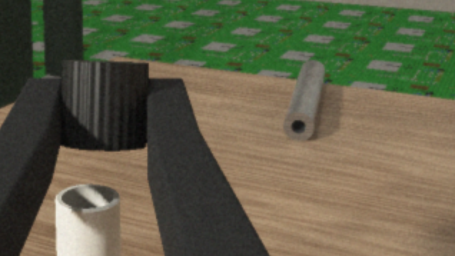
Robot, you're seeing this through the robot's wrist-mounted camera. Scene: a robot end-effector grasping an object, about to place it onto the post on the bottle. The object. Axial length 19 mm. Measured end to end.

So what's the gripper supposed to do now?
Swing the object's top 3° to the left and 13° toward the viewer, pivoting on its bottom. Move the object 0.36 cm to the left and 0.44 cm toward the viewer. Then guide it straight on.
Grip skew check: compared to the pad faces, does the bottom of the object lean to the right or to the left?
left
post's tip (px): (87,196)
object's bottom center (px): (103,145)
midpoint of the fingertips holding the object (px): (105,102)
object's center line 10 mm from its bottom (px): (104,101)
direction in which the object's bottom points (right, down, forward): [-0.03, 1.00, 0.00]
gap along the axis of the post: 1.05 cm
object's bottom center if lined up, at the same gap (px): (87,152)
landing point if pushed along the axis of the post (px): (103,188)
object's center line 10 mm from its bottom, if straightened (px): (102,103)
